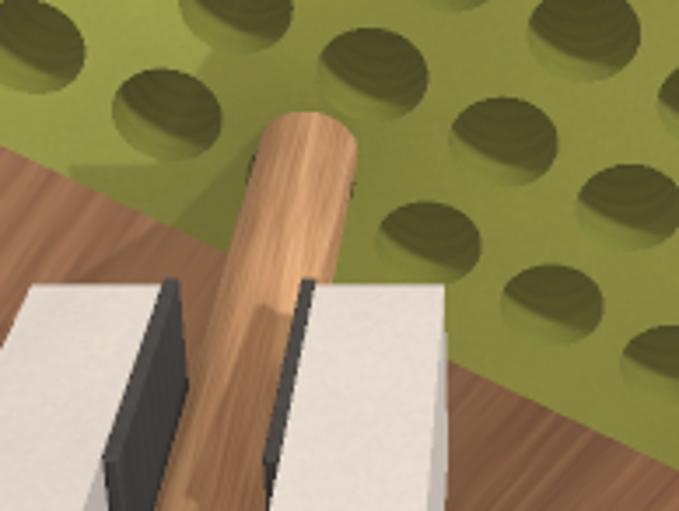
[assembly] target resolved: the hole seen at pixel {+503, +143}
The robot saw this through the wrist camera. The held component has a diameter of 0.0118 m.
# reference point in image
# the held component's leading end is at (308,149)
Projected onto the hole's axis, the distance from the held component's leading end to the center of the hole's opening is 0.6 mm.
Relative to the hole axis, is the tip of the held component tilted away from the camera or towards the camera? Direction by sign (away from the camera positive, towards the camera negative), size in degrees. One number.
-4

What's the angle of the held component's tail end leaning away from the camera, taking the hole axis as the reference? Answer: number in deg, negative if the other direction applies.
4

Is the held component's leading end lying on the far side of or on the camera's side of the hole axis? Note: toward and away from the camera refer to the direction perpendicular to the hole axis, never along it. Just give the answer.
far side

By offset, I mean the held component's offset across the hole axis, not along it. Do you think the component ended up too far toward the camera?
No

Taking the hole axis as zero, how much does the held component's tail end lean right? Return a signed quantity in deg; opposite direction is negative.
-1
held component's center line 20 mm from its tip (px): (279,272)
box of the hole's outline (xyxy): [448, 97, 558, 187]
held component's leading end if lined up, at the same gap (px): (503,146)
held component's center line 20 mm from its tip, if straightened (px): (281,262)
